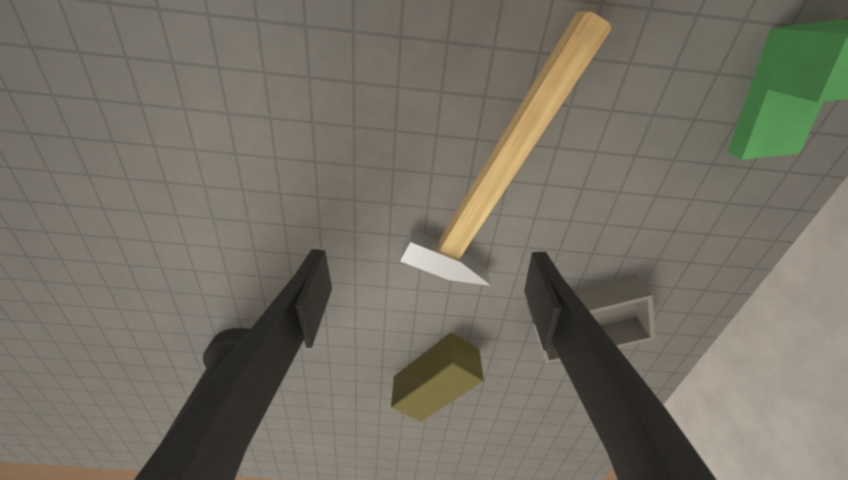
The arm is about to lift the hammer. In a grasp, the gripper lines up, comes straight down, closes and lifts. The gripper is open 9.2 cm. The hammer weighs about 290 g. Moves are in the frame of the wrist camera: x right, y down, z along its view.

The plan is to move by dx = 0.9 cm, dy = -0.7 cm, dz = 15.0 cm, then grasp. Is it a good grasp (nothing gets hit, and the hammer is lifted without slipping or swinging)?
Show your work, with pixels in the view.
Open fingertips: (384, 247) and (488, 248)
Their height above the table: 1.2 cm
Way in: clear.
The fingers overlap it by 1.0 cm from their tips.
Width at the pads: 6.0 cm
Once gripped, the pads press on it about 10° from head-on.
Weight: about 290 g
Center of mass: (448, 246), 1.3 cm horizontally from the middle of where it's gripped
The pads can hold that.
Answer: Yes
